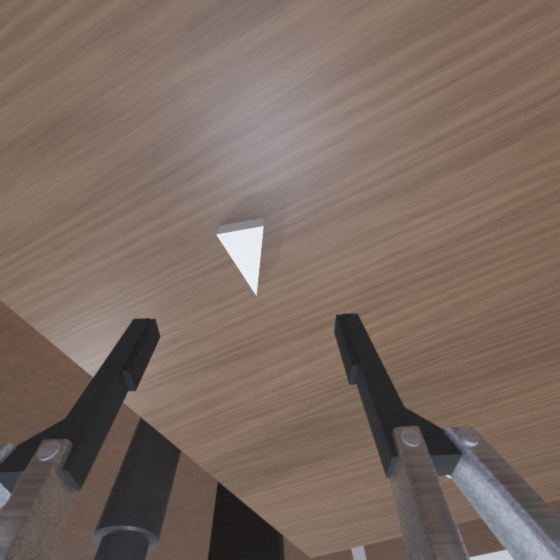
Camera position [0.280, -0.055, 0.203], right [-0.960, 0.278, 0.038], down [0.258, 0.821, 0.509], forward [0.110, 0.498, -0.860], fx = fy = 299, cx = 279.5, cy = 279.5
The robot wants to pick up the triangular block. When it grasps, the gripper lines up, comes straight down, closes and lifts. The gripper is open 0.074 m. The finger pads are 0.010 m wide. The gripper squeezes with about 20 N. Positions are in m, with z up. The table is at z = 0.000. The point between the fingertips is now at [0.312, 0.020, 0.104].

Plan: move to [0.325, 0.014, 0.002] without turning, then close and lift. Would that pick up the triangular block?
Yes.

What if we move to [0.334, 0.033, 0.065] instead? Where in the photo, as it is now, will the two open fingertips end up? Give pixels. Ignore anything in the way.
[156, 310] and [289, 307]

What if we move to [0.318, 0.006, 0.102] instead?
[131, 303] and [314, 299]

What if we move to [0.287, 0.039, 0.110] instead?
[230, 357] and [402, 352]

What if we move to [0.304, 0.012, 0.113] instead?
[160, 322] and [356, 317]

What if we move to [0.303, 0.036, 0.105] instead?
[194, 353] and [362, 348]
